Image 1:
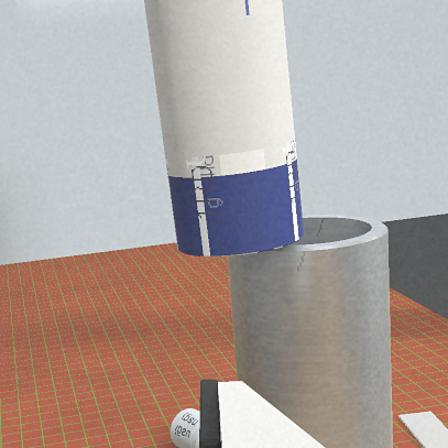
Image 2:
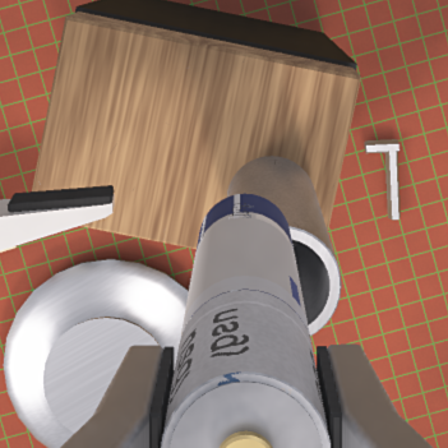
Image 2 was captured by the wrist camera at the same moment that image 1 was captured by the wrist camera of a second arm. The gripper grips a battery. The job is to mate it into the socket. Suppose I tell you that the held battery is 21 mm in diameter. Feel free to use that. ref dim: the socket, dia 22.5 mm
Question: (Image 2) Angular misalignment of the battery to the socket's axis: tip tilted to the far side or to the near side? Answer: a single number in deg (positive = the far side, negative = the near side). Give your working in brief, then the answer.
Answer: Tip at (244, 238)
50 mm back along its center line: (245, 364)
If it were straight, that would be at (245, 379)
The difference has a component of 13.9 px to the near side
At about 6.37 px/mm, that's 13.9 / 6.37 = 2.2 mm
Its rear end leans asin(2.2 / 50) = 3° that way, so its tip points to the far side
So: 3

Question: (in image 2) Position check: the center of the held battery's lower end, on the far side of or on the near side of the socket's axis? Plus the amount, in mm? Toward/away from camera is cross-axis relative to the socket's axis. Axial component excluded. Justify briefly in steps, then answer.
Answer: Image 2: tip at (244, 238), socket at (281, 286)
Image 1: tip at (240, 241), socket at (305, 230)
Let g be the gap along the axis, d the offset away from image 2's camera, and s the offset to the right in image 2
s ≈ -7.6 mm
In image 2 it looks -10.6 mm out along the axis: 0.46 g + 0.89 d + 0.04 s = -10.6
In image 1 it looks -1.3 mm out along the axis: 0.98 g + 0.03 d + 0.2 s = -1.3
Solving: g = 0.6 mm, d = -11.9 mm
So: Near side, 11.9 mm

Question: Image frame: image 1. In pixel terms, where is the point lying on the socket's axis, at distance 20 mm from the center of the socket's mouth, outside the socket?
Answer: (300, 113)

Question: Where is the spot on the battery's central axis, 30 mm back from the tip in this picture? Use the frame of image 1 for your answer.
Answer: (219, 55)

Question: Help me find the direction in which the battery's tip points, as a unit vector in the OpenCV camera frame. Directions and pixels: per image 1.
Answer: [0.13, 0.96, 0.27]

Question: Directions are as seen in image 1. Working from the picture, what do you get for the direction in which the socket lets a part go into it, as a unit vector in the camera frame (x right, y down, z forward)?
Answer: [0.08, 0.96, 0.27]

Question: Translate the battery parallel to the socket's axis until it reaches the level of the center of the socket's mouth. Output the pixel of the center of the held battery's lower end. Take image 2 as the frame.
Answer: (244, 237)

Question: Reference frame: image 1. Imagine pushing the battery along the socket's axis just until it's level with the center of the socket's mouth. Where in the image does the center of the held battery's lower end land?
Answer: (240, 245)
